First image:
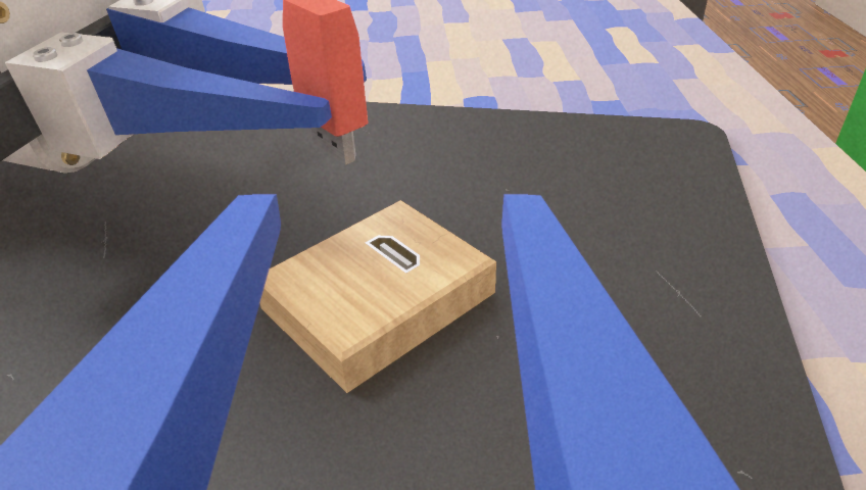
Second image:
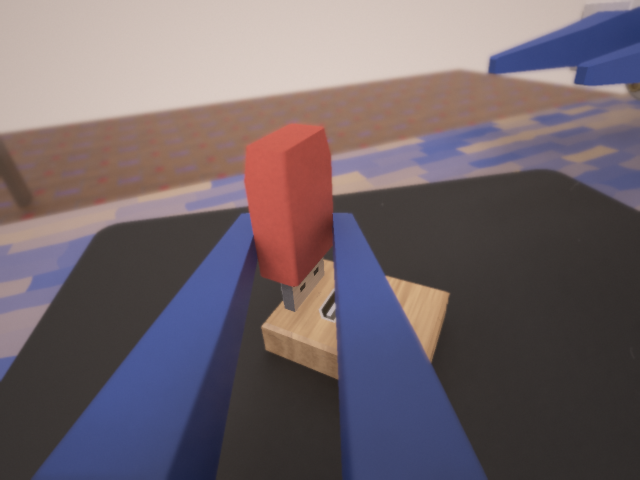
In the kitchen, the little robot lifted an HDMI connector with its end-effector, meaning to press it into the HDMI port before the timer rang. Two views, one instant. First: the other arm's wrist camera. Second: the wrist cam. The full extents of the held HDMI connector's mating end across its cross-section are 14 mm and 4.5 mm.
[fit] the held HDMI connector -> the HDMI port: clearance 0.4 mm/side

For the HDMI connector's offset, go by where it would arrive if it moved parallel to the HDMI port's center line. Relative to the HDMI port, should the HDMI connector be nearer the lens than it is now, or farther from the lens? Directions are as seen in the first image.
Nearer
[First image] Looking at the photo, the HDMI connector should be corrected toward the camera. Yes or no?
Yes
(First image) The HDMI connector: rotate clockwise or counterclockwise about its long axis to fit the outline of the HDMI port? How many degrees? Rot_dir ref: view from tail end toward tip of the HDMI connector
counterclockwise, 1°
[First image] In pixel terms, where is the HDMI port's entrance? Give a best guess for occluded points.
[395, 251]
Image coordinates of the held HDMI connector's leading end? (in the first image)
[336, 151]
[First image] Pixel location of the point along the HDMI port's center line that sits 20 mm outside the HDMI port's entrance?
[389, 184]
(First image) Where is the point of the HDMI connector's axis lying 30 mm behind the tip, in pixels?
[320, 32]
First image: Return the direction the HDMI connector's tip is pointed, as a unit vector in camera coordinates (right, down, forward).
[0.03, 0.78, 0.63]
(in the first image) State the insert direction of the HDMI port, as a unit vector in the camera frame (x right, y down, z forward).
[0.03, 0.78, 0.63]
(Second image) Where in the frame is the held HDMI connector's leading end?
[302, 290]
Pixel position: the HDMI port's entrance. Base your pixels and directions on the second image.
[336, 301]
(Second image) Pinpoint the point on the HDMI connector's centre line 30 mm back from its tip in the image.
[290, 170]
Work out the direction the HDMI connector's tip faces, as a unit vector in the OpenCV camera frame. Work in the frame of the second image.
[0.05, 0.83, 0.55]
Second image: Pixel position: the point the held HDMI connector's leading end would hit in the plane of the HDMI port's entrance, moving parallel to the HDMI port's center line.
[308, 349]
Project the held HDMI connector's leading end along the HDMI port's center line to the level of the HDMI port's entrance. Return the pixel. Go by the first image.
[346, 219]
